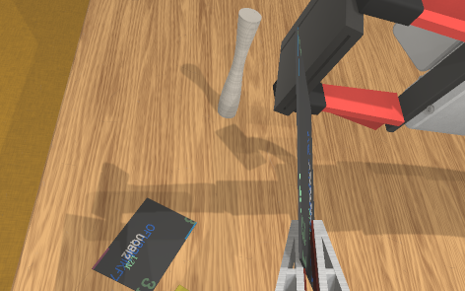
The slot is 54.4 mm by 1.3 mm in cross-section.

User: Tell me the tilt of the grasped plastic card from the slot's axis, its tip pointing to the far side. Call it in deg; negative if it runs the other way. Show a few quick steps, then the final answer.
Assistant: Tip at [304, 74]
50 mm back along its center line: [306, 183]
If it were straight, that would be at [295, 180]
The difference has a component of 2.9 px to the far side
At about 1.26 px/mm, that's 2.9 / 1.26 = 2.3 mm
Its back end leans asin(2.3 / 50) = 3° that way, so its tip points to the near side
Answer: -3
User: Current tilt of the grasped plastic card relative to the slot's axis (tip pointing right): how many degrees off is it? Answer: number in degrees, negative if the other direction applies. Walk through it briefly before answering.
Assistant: Tip at [304, 74]
50 mm back along its center line: [306, 183]
If it were straight, that would be at [295, 180]
The difference has a component of 11.4 px right
At about 2.71 px/mm, that's 11.4 / 2.71 = 4.2 mm
Its back end leans asin(4.2 / 50) = 5° that way, so its tip points left
Answer: -5
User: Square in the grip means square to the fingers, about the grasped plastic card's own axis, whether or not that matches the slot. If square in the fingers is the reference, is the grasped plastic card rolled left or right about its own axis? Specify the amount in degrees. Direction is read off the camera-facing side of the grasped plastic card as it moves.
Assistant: 9° left
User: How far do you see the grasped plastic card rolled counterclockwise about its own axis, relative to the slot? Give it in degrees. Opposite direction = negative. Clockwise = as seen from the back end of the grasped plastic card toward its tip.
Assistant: 35
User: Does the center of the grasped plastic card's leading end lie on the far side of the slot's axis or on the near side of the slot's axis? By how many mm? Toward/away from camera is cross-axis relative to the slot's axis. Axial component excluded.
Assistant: 3.6 mm to the near side
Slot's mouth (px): [313, 77]
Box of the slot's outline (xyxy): [283, 36, 349, 109]
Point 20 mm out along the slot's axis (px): [310, 115]
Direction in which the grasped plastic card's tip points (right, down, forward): [0.00, -0.92, 0.40]
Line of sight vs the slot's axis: 49°
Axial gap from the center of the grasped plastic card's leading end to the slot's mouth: 1.7 mm
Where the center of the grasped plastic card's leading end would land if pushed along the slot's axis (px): [304, 70]
